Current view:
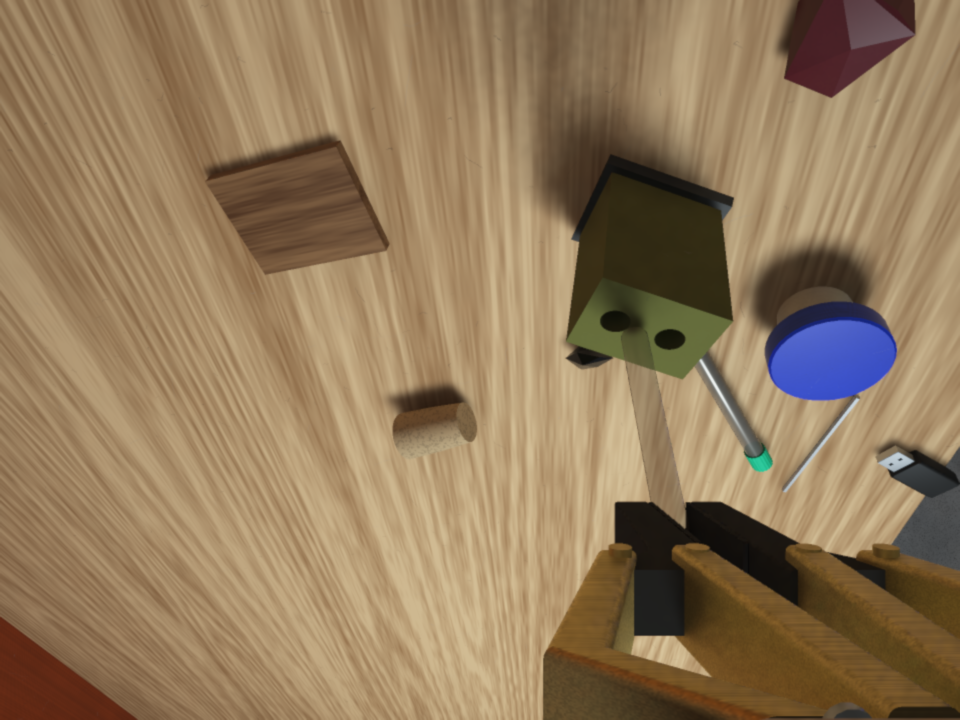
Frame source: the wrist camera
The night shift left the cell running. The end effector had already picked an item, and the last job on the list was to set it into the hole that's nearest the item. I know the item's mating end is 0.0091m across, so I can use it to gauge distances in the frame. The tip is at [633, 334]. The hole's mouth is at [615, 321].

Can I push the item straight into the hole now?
No. Tilt the item's tail end 10° left and 4° toward the camera, pivoting on its tip. Move the item 0.7 cm left and 0.3 cm toward the camera. Then guide it straight in.
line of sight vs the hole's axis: 45°
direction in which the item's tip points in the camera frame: [0.00, -0.79, 0.62]
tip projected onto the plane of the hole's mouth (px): [634, 327]
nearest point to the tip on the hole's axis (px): [614, 328]
